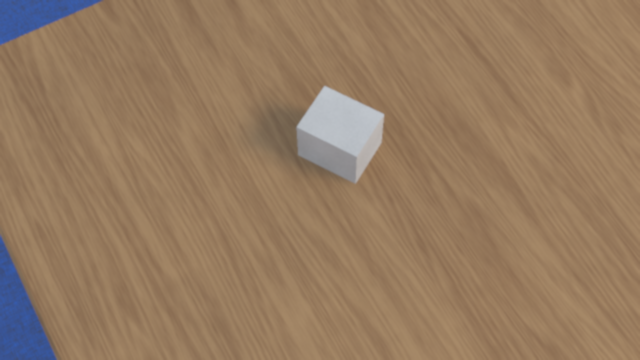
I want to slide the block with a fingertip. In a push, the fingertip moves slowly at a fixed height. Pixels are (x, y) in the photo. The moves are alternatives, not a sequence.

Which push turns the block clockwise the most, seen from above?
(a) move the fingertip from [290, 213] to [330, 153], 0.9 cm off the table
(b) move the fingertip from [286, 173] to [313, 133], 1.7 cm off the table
(b)
